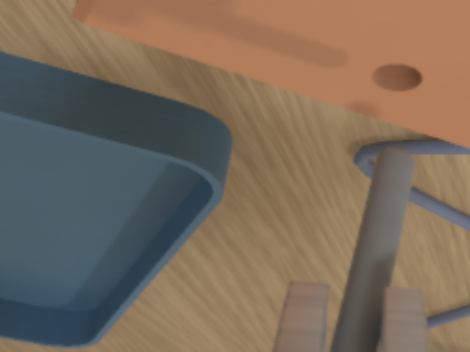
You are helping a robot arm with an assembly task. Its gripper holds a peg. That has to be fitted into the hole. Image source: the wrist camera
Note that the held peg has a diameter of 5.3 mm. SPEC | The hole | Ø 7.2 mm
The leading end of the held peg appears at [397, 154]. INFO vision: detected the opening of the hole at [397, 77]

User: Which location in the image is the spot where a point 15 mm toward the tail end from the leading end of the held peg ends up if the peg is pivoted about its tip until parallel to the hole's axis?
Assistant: [393, 266]
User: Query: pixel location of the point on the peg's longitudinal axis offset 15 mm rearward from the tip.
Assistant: [373, 260]
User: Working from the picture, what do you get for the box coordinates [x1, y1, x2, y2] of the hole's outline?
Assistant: [371, 63, 422, 91]
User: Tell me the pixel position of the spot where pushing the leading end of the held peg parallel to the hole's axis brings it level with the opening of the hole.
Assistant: [400, 81]
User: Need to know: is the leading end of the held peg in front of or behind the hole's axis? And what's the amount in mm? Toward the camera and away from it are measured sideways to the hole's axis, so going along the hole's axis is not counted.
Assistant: 1 mm behind
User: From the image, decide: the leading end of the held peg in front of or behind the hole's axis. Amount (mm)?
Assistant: 1 mm behind
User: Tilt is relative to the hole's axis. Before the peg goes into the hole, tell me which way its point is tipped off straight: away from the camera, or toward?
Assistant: Away
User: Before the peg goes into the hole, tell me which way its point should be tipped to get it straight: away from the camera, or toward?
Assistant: Toward
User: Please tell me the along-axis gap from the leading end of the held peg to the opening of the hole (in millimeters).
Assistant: 11
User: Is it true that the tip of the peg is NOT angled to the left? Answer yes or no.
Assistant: yes
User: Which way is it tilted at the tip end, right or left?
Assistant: right
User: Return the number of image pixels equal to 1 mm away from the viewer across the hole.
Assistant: 3.8
